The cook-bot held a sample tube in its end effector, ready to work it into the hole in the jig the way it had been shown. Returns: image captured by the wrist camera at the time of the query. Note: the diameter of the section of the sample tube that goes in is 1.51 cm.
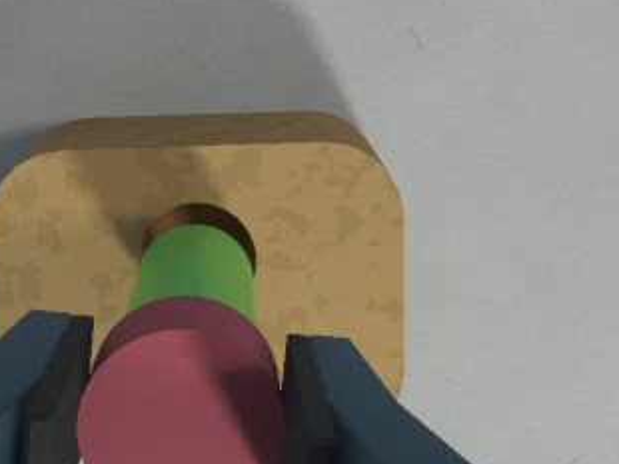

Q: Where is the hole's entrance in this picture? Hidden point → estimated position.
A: (197, 261)
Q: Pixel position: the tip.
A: (195, 279)
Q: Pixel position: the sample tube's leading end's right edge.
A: (247, 279)
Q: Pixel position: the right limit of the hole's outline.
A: (256, 260)
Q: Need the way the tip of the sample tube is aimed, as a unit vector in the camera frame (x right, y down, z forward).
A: [-0.03, -0.21, 0.98]
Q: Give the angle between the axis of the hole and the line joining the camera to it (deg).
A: 14.0°
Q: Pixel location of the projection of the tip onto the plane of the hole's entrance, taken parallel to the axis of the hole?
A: (196, 262)
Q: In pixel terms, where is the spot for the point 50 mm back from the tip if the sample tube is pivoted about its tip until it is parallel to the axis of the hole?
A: (183, 414)
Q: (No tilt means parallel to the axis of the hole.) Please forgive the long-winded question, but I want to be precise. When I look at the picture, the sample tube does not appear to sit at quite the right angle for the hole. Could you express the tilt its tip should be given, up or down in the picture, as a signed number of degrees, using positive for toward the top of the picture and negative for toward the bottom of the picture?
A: +2.2°
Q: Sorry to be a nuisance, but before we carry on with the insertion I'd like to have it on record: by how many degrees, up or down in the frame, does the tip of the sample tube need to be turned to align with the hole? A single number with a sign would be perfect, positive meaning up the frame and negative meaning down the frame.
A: +2.2°
